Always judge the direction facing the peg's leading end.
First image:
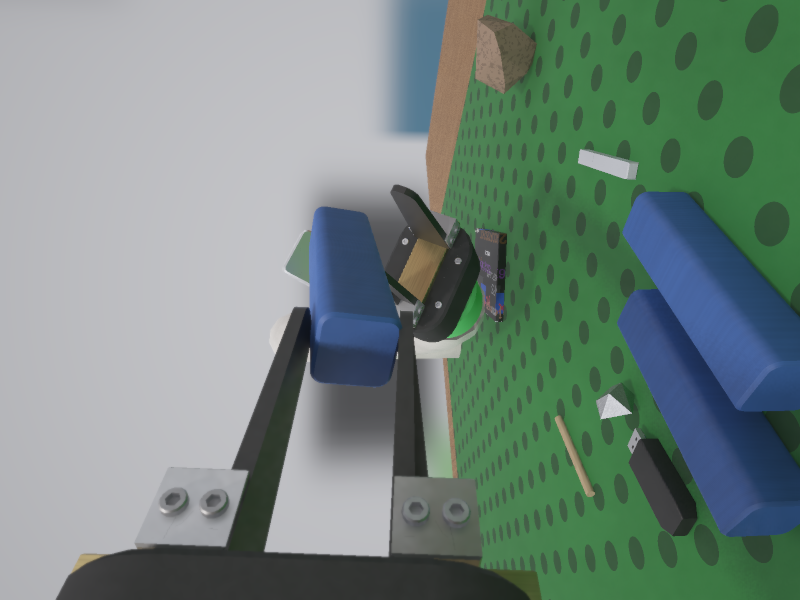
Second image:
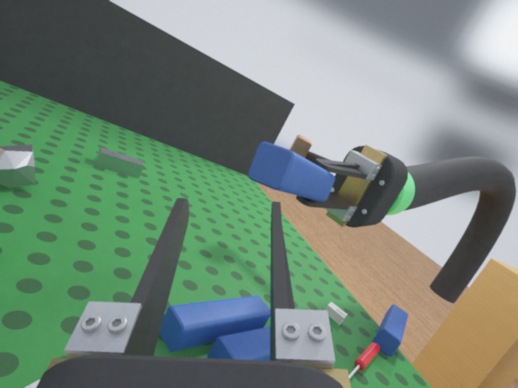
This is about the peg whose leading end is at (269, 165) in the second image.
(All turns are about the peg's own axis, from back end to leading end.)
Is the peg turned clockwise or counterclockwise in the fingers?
counterclockwise
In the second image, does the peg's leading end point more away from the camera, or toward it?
toward
